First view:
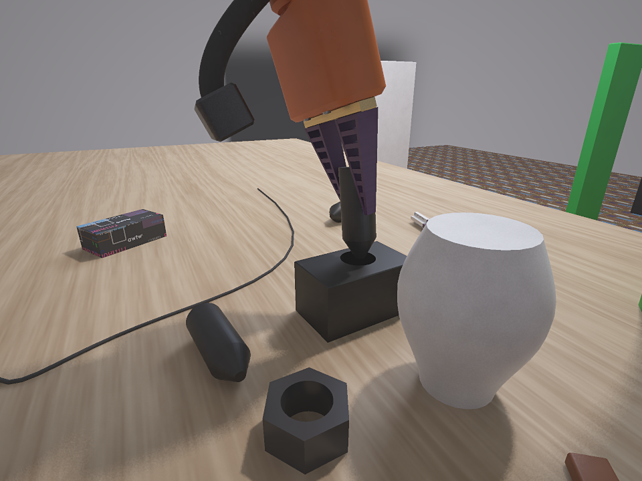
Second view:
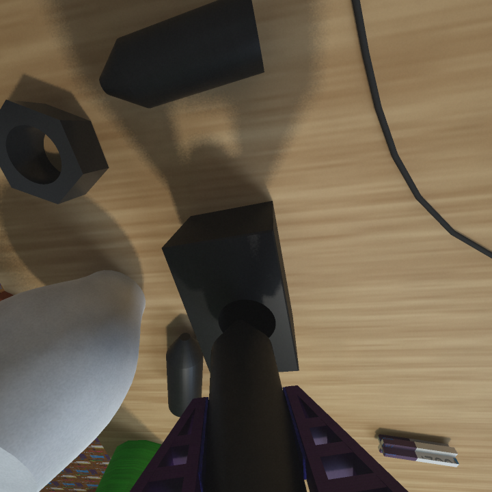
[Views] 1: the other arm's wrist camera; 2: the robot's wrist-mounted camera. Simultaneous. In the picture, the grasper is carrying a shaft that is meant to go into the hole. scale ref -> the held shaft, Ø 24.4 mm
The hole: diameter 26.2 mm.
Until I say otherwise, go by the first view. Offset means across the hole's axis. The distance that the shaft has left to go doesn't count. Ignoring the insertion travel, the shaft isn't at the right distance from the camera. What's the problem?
It's too close to the camera.
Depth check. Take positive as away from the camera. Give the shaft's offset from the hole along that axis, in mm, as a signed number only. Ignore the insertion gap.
-2.7
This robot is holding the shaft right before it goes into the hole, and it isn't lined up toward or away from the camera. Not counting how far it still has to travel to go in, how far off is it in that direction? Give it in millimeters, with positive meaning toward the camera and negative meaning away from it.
+2.7 mm
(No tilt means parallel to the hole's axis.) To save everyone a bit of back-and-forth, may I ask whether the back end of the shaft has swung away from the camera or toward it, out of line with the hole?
Away
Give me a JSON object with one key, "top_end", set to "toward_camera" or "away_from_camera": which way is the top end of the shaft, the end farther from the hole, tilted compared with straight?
{"top_end": "away_from_camera"}
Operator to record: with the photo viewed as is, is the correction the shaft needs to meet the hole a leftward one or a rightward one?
Leftward
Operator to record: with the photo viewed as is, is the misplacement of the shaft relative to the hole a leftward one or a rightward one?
Rightward
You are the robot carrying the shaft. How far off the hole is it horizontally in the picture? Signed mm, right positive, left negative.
+1.6 mm
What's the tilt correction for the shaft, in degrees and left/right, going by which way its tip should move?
5° left
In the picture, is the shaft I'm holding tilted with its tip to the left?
No
